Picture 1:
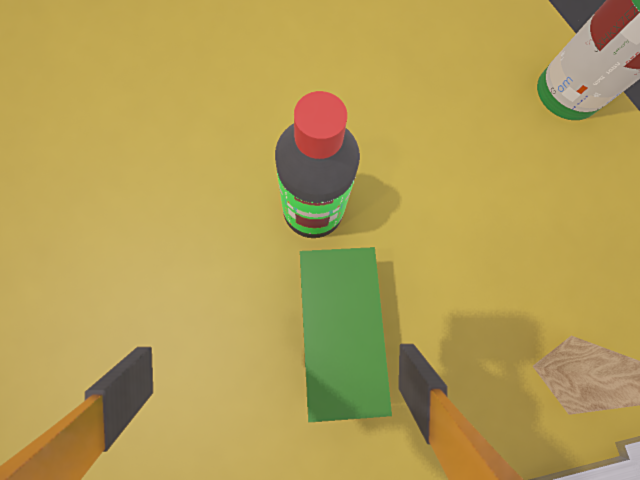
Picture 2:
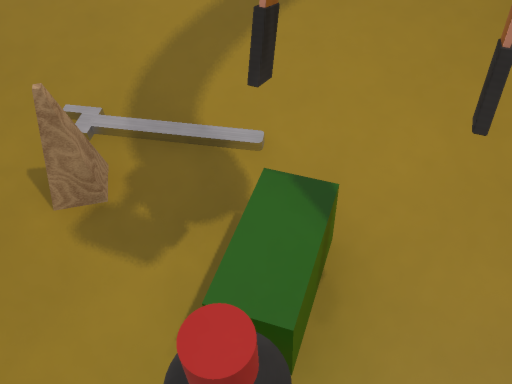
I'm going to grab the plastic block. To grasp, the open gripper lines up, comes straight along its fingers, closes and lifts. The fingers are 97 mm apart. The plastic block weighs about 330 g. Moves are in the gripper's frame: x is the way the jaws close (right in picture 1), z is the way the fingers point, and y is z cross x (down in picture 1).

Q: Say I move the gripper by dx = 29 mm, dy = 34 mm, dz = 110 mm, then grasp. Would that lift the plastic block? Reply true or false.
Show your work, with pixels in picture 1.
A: Open fingertips: (259, 349) and (399, 347)
Their height above the table: 49 mm
Way in: clear.
The fingers overlap it by 17 mm from their tips.
Width at the pads: 53 mm
Once gripped, the pads press on it head-on.
Weight: about 330 g
Center of mass: (339, 330)
The pads can hold that.
Answer: true

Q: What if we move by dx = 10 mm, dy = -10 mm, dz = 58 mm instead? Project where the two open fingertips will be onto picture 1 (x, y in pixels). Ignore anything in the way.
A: (213, 305) and (391, 304)
